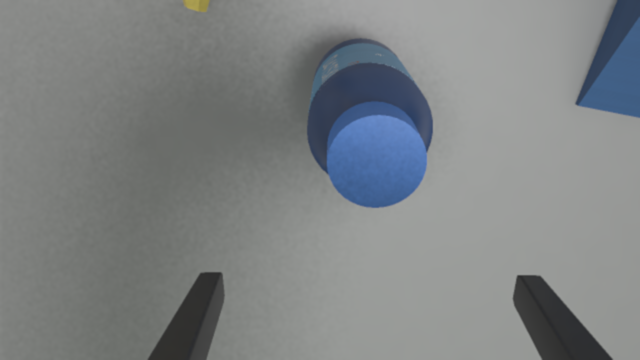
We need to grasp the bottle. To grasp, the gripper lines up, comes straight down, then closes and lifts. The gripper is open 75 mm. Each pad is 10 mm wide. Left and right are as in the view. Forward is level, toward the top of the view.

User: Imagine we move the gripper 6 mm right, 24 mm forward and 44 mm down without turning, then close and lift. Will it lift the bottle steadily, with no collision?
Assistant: Yes

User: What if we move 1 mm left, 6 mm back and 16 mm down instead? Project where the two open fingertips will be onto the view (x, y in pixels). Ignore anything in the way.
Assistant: [233, 270] and [489, 272]

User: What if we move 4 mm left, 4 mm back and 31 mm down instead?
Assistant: [231, 237] and [467, 239]

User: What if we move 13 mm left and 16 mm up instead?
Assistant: [153, 326] and [481, 330]

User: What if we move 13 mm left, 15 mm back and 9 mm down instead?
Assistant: [188, 309] and [449, 311]
